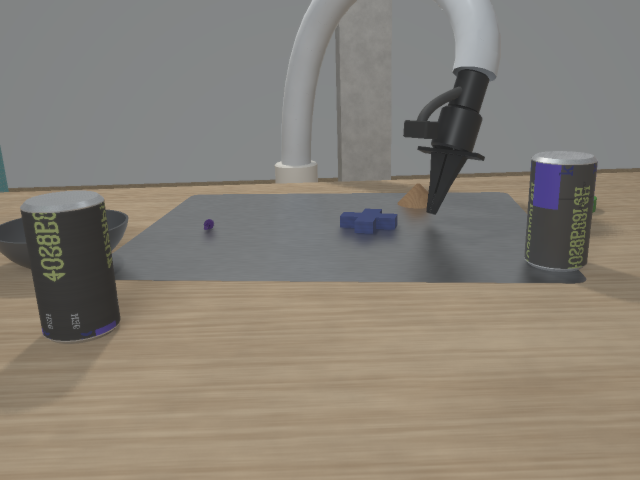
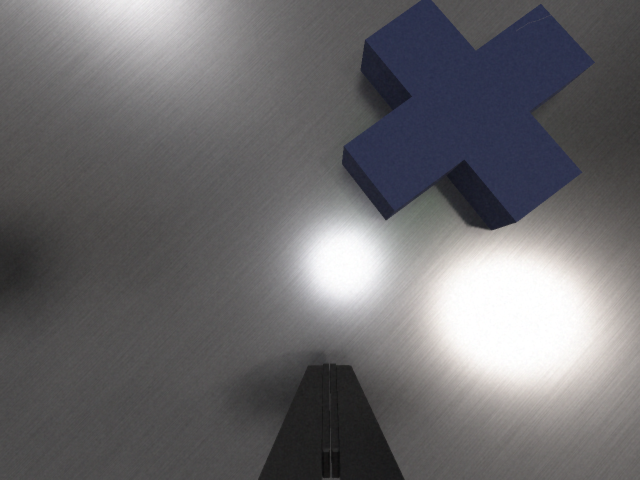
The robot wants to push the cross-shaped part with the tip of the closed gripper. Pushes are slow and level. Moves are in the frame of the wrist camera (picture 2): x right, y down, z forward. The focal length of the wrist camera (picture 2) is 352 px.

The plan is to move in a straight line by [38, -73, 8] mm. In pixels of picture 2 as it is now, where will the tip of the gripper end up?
[448, 134]

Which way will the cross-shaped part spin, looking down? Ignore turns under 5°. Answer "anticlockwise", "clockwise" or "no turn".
clockwise

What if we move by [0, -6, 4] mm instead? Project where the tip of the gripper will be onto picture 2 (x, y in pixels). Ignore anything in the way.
[329, 348]

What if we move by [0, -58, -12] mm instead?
[330, 169]

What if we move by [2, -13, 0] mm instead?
[336, 330]
